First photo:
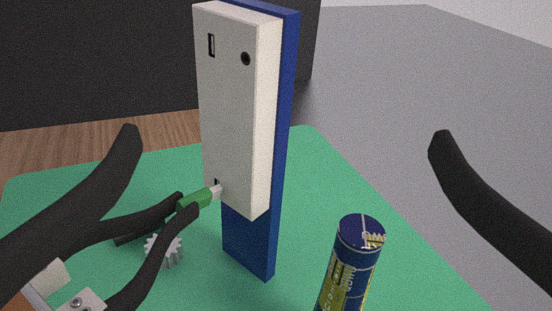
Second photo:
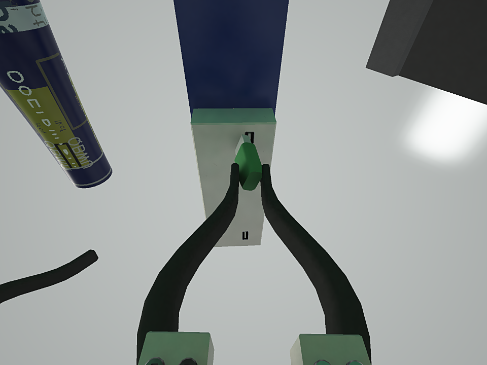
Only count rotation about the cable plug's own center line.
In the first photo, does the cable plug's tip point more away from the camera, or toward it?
Away
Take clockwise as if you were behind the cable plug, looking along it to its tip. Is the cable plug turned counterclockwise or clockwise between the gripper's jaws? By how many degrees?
Clockwise, 20 deg
